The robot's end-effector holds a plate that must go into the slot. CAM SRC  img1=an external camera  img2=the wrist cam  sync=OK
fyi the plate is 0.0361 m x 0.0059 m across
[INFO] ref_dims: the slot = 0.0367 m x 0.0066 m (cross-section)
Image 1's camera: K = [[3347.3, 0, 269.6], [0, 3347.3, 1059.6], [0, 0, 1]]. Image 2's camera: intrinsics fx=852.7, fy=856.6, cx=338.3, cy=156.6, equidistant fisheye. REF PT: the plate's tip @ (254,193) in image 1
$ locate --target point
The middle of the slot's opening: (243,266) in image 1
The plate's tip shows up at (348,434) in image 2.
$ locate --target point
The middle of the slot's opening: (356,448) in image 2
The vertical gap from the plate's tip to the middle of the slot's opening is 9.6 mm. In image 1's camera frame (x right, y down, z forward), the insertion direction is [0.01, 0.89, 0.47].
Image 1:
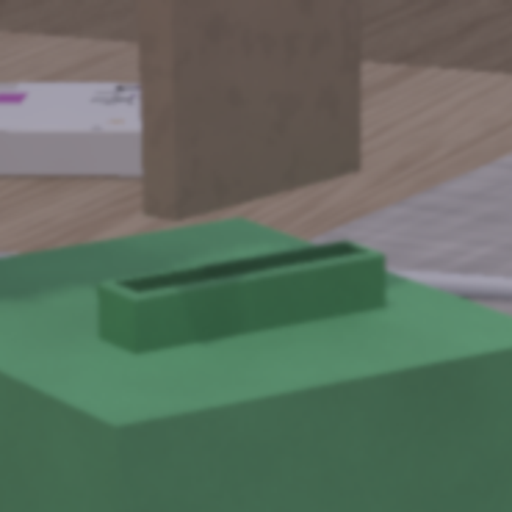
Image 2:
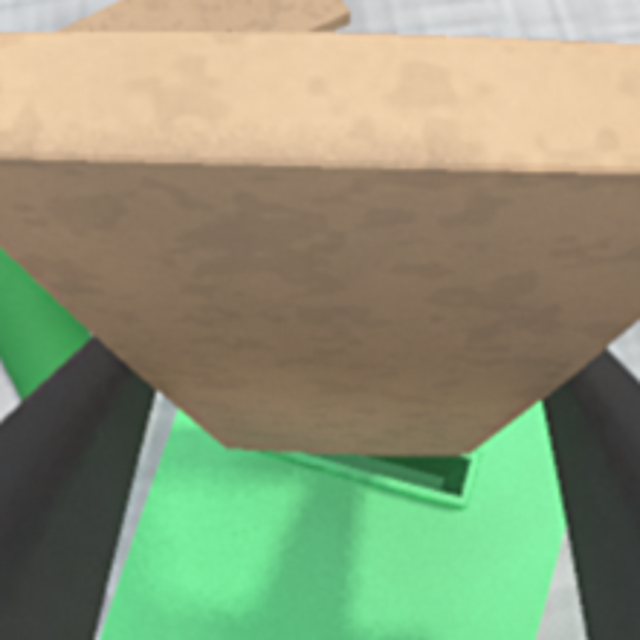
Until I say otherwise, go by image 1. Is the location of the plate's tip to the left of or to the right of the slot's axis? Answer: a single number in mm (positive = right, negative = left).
1.6
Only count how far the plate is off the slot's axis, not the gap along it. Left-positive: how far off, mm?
-1.6 mm
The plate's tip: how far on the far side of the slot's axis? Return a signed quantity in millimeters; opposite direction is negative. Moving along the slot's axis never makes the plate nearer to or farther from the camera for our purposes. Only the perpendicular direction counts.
0.4
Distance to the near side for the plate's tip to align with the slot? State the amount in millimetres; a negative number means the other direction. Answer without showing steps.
0.4
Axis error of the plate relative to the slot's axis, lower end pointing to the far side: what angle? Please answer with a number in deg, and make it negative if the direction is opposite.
0
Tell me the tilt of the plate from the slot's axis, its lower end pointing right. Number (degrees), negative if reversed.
0
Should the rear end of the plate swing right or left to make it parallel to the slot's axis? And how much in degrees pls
0°
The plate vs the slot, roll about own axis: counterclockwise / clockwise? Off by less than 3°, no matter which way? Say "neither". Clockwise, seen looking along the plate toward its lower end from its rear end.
counterclockwise
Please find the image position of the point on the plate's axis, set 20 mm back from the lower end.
(252,36)
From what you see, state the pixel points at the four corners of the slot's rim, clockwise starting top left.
(111,282), (344,241), (371,251), (137,293)
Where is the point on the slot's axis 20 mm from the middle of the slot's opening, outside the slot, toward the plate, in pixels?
(241,113)
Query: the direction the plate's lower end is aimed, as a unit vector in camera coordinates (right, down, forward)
[0.01, 0.89, 0.47]
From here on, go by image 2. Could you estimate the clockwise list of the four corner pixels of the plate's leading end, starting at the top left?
(228,410), (468,416), (468,455), (226,449)
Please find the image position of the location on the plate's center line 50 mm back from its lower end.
(349,367)
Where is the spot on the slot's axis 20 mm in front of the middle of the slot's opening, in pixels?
(358,432)
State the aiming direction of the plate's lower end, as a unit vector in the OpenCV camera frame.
[0.01, 0.44, 0.90]
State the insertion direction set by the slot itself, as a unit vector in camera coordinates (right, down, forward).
[0.01, 0.44, 0.90]
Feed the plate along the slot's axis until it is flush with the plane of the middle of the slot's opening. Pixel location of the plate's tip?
(347,442)
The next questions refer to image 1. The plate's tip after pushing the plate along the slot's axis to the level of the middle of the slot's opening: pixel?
(255,265)
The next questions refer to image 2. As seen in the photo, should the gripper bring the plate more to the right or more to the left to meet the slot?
It should bring it more to the right.
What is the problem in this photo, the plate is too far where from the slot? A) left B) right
A
